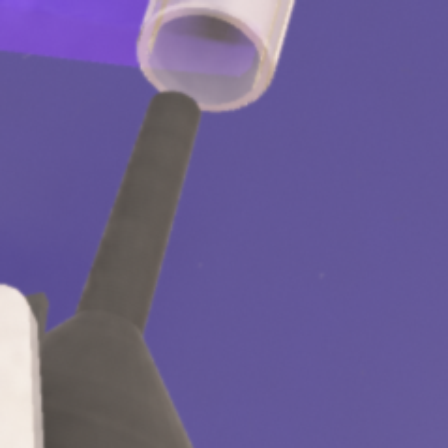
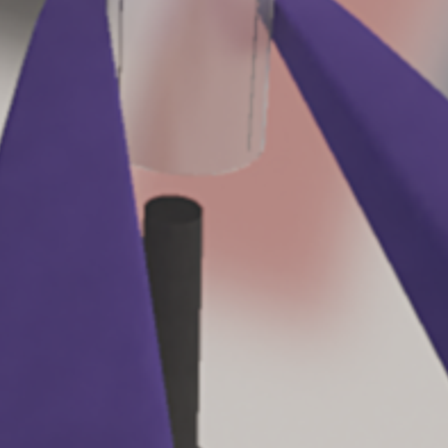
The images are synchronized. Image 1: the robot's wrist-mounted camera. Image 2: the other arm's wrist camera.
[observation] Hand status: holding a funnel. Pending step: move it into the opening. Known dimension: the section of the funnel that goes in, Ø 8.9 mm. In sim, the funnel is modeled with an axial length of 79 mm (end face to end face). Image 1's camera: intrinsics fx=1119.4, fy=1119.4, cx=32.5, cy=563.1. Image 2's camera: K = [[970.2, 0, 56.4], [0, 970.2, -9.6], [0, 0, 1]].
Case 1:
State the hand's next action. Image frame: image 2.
It's lined up and straight, so guide it straight in.

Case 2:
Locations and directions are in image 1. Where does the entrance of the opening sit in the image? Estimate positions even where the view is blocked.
(203, 61)

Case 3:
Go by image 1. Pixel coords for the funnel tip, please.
(174, 110)

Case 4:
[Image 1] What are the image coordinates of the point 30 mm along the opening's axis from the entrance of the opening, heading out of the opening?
(147, 246)

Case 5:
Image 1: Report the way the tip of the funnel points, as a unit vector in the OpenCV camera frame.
[0.28, -0.91, 0.30]

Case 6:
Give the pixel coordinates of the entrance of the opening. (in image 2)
(183, 141)

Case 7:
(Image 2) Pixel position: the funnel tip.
(173, 208)

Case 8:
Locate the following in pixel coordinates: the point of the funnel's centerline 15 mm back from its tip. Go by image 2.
(169, 318)

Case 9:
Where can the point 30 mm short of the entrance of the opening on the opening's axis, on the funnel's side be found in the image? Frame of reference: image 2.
(175, 357)

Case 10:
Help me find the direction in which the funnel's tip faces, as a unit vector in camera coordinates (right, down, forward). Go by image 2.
[0.00, -0.96, -0.28]

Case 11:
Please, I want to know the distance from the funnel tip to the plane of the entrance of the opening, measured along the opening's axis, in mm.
7.9

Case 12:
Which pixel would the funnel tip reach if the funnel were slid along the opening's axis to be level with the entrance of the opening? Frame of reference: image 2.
(175, 147)

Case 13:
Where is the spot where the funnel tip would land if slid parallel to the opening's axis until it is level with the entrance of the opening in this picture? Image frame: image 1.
(189, 64)

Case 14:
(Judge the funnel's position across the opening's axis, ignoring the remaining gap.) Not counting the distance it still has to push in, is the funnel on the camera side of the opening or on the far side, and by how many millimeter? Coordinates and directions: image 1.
On the far side, 1.2 mm.

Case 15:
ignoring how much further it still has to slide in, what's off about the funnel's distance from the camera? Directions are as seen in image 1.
it's too far
